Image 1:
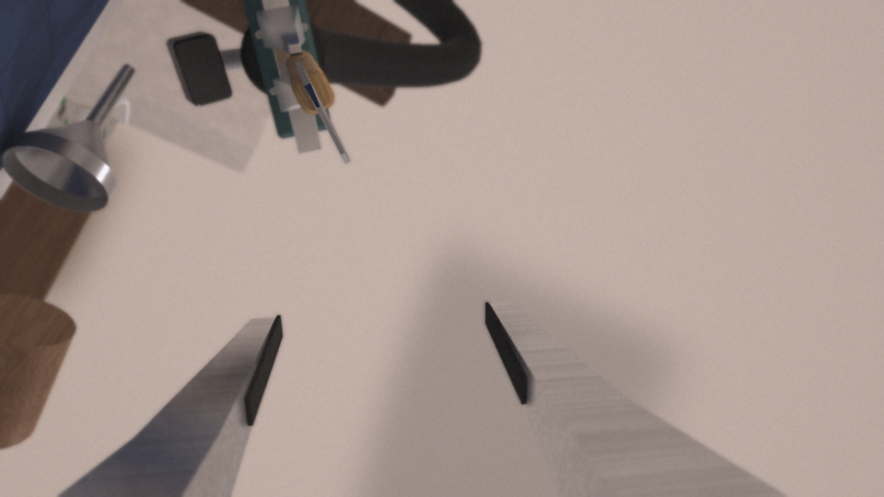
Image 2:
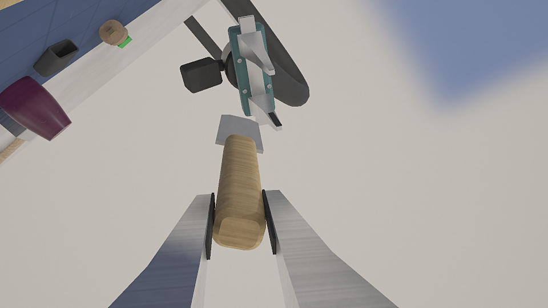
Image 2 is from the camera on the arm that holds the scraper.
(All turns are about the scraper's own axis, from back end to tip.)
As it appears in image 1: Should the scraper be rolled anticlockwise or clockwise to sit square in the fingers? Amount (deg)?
Clockwise, 15°
